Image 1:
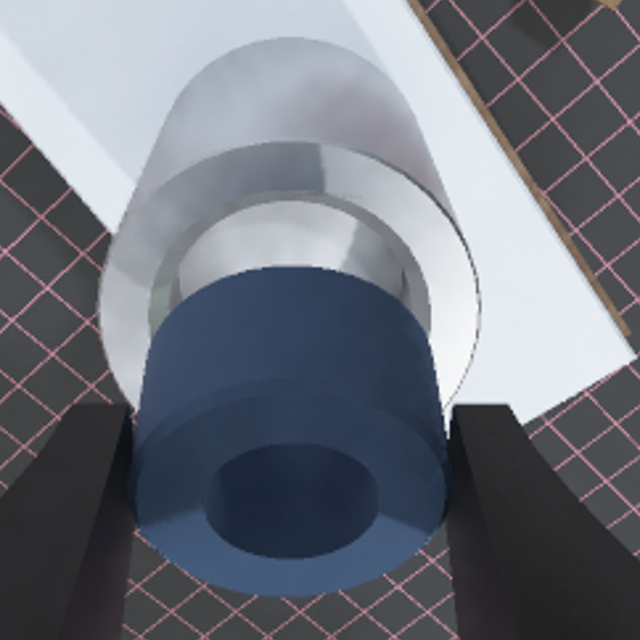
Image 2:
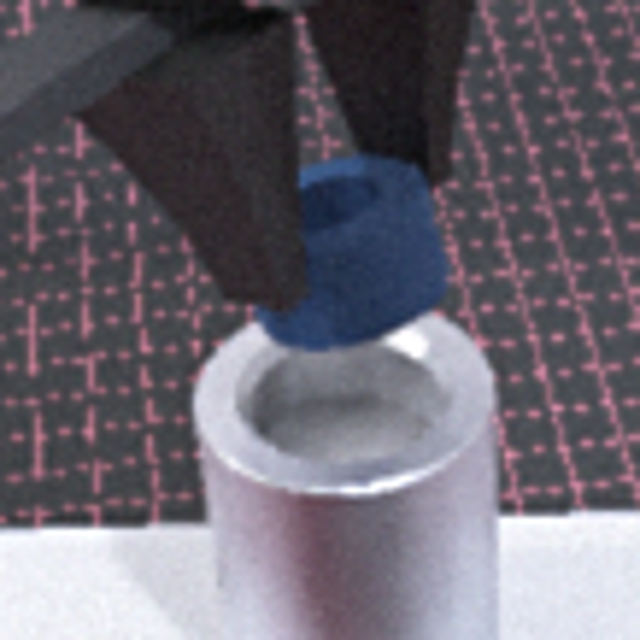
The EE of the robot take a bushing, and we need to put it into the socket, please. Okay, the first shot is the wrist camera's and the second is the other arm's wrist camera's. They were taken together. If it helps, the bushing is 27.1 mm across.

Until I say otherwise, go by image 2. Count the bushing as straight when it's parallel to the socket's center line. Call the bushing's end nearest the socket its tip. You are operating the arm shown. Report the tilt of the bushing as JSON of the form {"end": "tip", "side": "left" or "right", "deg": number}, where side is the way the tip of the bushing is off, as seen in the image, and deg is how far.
{"end": "tip", "side": "right", "deg": 11}
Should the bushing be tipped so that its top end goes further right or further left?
right
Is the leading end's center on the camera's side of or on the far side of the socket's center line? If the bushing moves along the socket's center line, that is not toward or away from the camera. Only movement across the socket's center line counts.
camera's side
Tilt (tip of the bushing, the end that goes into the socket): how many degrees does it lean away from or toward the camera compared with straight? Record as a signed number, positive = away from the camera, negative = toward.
-8°
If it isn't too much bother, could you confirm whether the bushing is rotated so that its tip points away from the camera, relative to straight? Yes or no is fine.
No
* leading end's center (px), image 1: [290, 380]
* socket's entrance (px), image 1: [290, 323]
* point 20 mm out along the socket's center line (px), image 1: [289, 419]
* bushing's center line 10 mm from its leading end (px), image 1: [291, 460]
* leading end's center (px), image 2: [354, 296]
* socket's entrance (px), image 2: [343, 389]
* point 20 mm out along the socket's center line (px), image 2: [335, 277]
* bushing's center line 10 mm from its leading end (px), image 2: [335, 233]
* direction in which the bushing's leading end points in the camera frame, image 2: [0.24, 0.79, 0.57]
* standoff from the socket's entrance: 18.3 mm
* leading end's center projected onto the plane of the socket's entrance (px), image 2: [361, 397]
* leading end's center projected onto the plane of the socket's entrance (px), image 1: [291, 296]
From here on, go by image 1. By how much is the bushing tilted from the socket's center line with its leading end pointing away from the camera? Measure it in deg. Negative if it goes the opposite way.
-14
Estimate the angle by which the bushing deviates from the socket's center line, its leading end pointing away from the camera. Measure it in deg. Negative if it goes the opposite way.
-14
